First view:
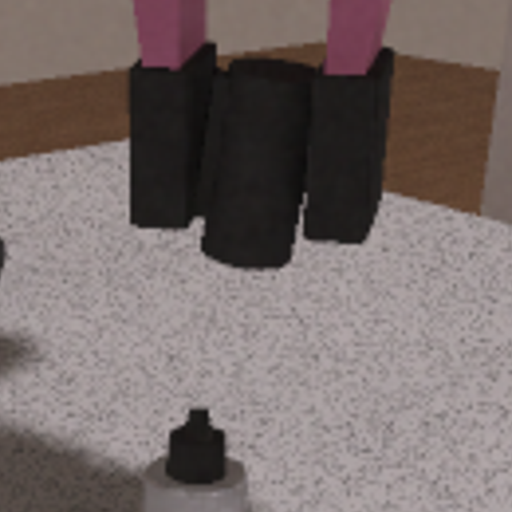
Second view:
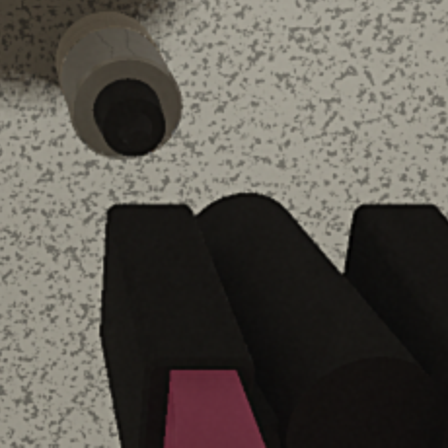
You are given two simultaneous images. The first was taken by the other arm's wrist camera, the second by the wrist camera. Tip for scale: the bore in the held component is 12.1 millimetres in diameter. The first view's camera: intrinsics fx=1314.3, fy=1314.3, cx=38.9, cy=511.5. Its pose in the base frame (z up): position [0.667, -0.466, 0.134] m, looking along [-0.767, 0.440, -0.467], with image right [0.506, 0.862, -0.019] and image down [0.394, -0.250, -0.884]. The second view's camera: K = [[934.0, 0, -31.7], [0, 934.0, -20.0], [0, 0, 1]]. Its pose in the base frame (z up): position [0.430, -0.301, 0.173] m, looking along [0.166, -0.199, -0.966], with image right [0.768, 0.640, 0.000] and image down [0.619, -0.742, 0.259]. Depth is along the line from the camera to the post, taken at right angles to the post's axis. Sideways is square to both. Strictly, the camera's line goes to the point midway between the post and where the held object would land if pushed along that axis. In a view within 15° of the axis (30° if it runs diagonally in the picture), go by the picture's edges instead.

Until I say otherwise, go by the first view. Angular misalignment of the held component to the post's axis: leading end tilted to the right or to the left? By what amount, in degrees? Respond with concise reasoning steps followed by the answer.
Leading end at [245, 254]
30 mm back along its center line: [277, 73]
If it were straight, that would be at [255, 69]
The difference has a component of 21.7 px to the right
At about 6.4 px/mm, that's 21.7 / 6.4 = 3.4 mm
Its back end leans asin(3.4 / 30) = 7° that way, so its leading end points to the left
So: 7° left

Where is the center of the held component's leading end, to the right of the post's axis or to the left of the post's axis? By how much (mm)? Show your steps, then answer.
Leading end at [245, 254], post at [198, 410]
Gap along the axis ≈ 30.1 mm
Pushed straight on, it lands at [236, 416]
Its miss has a component of 37.8 px to the right
Scale that way ≈ 5.57 px/mm
Offset = 37.8 / 5.57 = 6.8 mm
So: 6.8 mm right

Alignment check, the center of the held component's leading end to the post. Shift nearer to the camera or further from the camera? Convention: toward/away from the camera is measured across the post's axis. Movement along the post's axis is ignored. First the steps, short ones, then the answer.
The first view: leading end at [245, 254], post at [198, 410]
The second view: leading end at [237, 245], post at [139, 140]
Let g be the gap along the axis, d the offset away from the first view's camera, and s the offset to the right in the first view
s ≈ 6.8 mm
In the first view it looks 26.7 mm out along the axis: 0.92 g + 0.4 d - 0.01 s = 26.7
In the second view it looks 16.4 mm out along the axis: 0.45 g - 0.88 d + 0.18 s = 16.4
Solving: g = 29.9 mm, d = -1.9 mm
So: Further

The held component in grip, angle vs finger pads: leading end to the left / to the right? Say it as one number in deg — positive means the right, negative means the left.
-7

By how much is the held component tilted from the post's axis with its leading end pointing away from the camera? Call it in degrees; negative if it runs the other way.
3

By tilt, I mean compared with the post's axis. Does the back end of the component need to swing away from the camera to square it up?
Yes
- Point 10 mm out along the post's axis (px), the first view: [200, 359]
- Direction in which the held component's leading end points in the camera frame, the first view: [-0.09, 0.84, 0.53]
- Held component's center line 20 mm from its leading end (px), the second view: [311, 351]
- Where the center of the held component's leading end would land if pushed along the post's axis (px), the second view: [184, 143]
